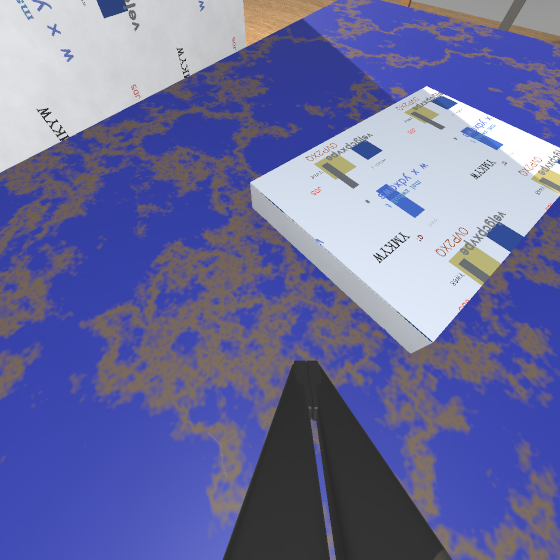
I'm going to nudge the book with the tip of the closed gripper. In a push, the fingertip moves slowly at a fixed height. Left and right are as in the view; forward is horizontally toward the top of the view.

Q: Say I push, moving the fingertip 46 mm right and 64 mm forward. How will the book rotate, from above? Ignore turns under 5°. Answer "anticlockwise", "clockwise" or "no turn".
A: no turn

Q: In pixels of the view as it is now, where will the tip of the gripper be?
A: [375, 258]

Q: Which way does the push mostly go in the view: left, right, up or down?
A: up

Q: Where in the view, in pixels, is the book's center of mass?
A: [420, 184]

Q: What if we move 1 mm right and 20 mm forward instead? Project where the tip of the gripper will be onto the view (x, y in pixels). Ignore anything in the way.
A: [305, 326]
